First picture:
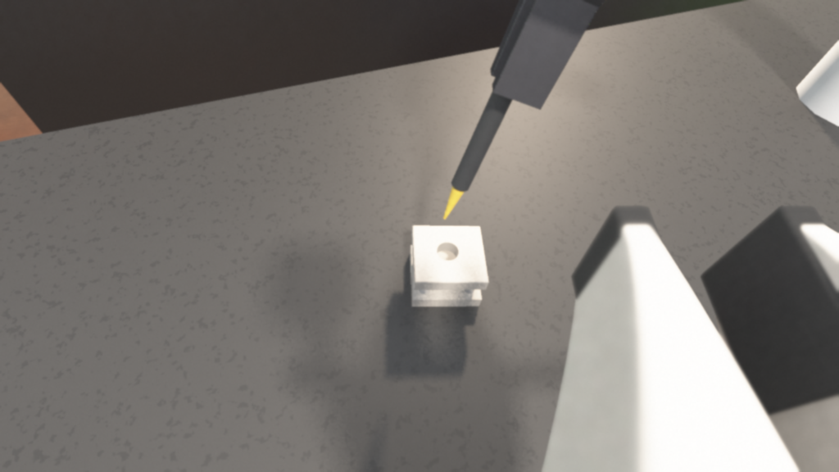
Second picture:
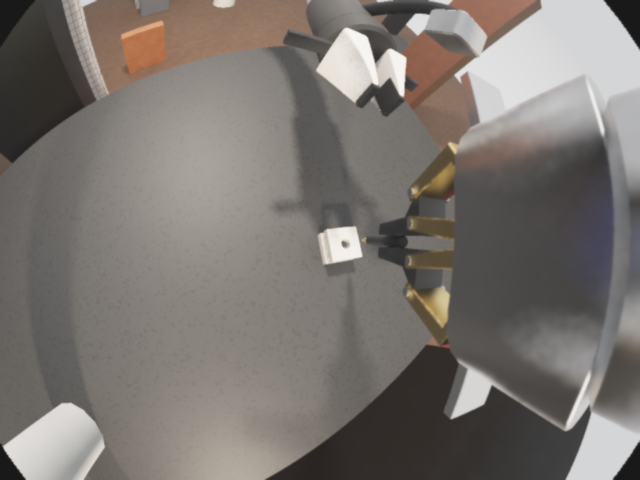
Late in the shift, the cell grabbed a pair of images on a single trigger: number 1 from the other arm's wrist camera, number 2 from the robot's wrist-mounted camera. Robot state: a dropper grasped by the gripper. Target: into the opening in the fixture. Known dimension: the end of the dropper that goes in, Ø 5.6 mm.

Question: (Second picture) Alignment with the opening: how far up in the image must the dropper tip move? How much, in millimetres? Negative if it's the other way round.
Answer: 2.3
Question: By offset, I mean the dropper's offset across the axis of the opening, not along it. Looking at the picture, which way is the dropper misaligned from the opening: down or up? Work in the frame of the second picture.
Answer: Down
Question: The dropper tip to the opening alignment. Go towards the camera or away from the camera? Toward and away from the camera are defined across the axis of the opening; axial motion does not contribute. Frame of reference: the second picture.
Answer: Towards
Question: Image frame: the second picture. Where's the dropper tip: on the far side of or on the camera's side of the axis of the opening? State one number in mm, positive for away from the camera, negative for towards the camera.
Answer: 3.9
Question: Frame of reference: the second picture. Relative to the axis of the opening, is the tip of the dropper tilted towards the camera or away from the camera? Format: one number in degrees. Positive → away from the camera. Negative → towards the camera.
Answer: 16.6
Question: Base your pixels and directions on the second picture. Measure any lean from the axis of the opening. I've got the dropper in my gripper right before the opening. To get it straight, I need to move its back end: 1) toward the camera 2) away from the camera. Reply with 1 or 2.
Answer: 2
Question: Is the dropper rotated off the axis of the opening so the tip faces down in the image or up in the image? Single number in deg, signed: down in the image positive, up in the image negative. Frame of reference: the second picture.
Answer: -7.9
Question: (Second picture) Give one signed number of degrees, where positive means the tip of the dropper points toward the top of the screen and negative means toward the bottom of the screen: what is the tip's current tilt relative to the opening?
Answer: 7.9
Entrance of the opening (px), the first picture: (447, 251)
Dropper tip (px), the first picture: (444, 218)
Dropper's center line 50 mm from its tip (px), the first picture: (493, 114)
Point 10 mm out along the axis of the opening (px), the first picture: (450, 238)
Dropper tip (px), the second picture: (362, 239)
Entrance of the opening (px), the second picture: (345, 243)
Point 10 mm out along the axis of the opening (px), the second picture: (350, 241)
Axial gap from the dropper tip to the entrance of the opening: 23.2 mm
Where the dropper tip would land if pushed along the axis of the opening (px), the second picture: (349, 244)
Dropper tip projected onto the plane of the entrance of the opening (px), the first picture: (438, 248)
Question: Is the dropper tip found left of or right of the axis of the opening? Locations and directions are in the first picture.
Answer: Left
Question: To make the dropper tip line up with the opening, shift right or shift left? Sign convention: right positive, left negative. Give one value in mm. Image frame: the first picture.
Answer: 4.5
